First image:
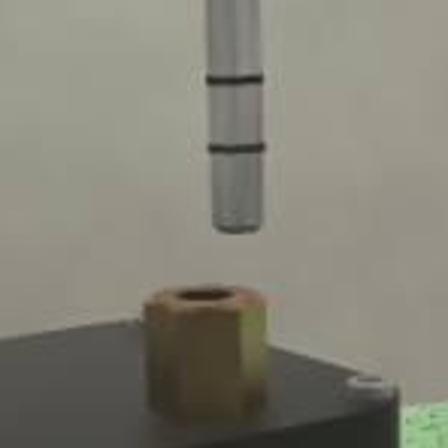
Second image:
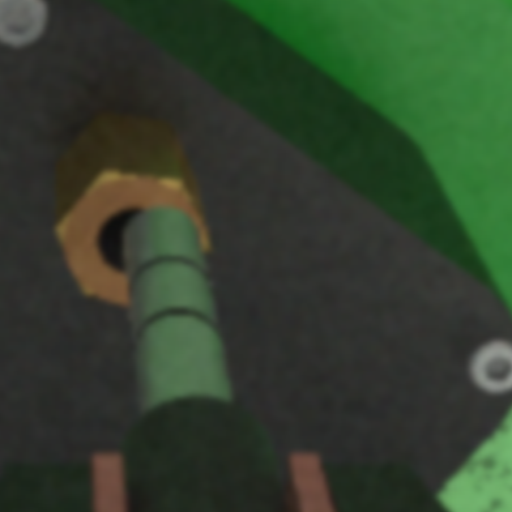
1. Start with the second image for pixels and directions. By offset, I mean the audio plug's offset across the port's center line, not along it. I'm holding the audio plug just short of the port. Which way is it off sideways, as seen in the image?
Right.
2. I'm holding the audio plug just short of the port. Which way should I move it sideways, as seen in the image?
Left.
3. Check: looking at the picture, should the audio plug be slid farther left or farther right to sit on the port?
Farther left
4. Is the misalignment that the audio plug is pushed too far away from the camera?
No
